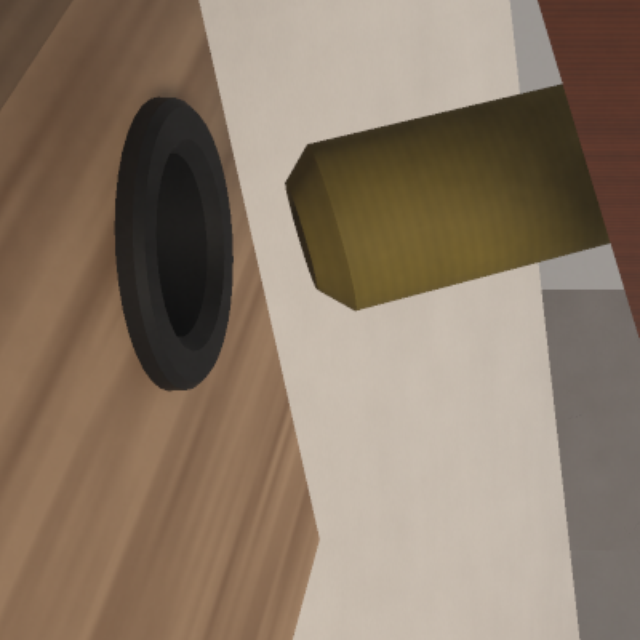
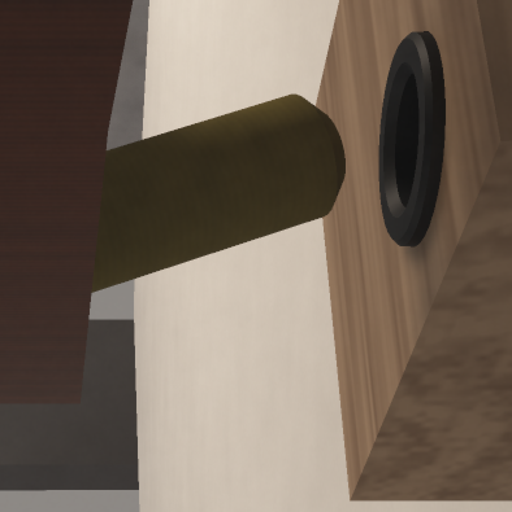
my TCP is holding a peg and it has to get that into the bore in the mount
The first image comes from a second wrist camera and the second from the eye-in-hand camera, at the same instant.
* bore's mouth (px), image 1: (192, 245)
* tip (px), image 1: (301, 236)
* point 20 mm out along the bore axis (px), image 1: (593, 246)
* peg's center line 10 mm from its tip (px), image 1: (492, 188)
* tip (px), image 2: (325, 150)
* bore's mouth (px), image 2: (400, 141)
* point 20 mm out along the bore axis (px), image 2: (112, 141)
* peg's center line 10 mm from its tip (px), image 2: (194, 191)
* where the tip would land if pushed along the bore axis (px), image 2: (401, 150)
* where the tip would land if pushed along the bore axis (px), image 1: (196, 235)
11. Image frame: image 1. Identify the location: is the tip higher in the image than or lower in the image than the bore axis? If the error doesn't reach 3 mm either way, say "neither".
neither
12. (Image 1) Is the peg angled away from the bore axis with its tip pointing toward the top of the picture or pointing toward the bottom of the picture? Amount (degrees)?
down, 14 deg
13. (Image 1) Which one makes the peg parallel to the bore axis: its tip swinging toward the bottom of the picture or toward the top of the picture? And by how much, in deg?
up, 14 deg
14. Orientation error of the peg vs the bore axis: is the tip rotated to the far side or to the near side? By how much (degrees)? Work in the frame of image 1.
near side, 18 deg
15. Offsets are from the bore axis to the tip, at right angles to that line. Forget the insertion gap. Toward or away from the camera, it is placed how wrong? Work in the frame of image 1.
Too far away from the camera
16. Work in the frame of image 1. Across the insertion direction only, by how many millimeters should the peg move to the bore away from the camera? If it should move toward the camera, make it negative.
-0.7 mm
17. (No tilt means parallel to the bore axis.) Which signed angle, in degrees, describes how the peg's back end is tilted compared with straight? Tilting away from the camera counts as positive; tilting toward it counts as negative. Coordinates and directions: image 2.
-17°
